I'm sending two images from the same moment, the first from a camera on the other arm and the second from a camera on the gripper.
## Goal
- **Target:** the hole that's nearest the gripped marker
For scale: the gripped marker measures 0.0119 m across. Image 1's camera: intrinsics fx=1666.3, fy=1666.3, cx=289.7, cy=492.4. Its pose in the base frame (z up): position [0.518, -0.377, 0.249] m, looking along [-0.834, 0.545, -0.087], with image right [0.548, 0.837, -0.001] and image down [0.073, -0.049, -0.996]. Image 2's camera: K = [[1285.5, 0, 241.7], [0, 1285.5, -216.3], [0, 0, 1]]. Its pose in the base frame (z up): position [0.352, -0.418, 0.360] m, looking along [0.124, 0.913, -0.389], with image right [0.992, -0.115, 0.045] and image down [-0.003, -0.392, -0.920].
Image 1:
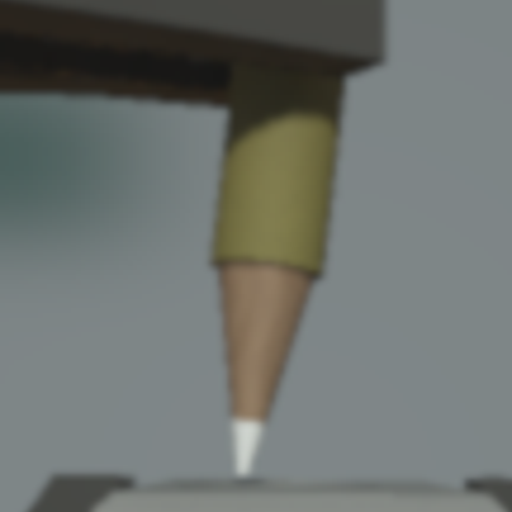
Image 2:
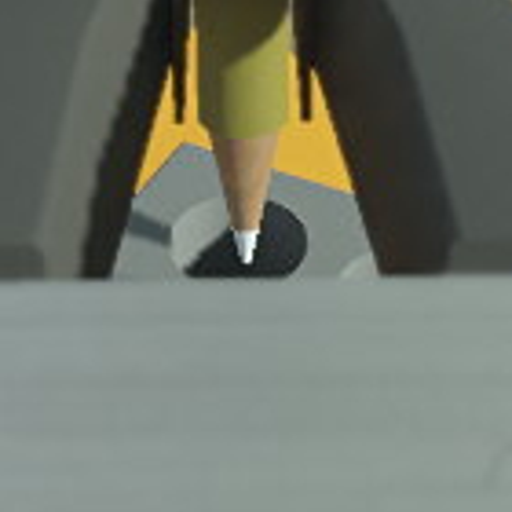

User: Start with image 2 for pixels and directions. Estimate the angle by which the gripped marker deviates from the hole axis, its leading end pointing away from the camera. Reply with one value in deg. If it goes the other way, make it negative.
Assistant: -7
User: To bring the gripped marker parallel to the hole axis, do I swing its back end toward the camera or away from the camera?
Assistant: Toward
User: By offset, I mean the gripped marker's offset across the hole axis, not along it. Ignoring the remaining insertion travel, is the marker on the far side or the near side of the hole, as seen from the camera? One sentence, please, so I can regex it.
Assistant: It is on the near side.
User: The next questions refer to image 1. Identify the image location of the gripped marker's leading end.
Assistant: (242, 473)
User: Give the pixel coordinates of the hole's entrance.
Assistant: (280, 482)
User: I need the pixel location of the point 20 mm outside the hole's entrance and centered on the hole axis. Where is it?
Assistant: (282, 289)
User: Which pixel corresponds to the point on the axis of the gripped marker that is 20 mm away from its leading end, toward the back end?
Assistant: (265, 280)
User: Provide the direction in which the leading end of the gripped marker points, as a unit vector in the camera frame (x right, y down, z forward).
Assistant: [-0.11, 0.99, -0.04]
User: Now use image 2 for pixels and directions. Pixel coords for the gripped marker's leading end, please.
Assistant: (246, 260)
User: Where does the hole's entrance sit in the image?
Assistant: (238, 240)
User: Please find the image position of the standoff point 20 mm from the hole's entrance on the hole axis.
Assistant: (237, 116)
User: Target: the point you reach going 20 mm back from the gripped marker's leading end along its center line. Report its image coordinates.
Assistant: (243, 122)
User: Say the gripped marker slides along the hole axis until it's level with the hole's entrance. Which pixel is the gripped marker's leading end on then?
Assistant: (246, 265)
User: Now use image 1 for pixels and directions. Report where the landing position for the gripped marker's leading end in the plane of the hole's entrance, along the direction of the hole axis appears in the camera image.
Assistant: (242, 482)
